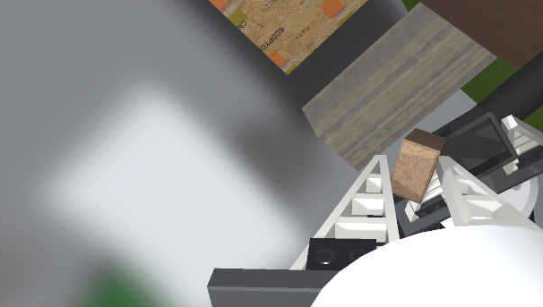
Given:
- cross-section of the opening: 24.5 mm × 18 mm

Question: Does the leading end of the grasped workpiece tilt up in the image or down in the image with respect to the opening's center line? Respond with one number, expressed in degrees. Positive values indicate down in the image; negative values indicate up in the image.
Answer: 1
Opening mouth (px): (472, 152)
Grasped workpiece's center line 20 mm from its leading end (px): (416, 165)
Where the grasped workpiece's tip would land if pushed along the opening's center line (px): (423, 152)
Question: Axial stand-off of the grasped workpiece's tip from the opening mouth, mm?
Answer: Can't tell exactly when looking along the axis: probably 0 to 9 mm. A side view would help.
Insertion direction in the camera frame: [0.21, -0.26, 0.94]
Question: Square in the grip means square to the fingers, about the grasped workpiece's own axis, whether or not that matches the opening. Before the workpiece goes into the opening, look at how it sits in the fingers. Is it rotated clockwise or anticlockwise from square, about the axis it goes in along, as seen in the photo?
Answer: It's rotated clockwise from square.
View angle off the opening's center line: 13°
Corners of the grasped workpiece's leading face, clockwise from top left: (417, 130), (443, 139), (428, 179), (403, 170)
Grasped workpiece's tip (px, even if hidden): (423, 155)
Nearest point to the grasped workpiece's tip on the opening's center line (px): (473, 155)
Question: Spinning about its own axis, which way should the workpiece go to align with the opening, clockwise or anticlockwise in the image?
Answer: It should go clockwise.
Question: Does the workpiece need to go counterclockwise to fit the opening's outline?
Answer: No
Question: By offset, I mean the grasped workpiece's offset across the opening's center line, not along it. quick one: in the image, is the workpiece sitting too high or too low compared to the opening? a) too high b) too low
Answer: b
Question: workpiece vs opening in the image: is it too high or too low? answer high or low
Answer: low
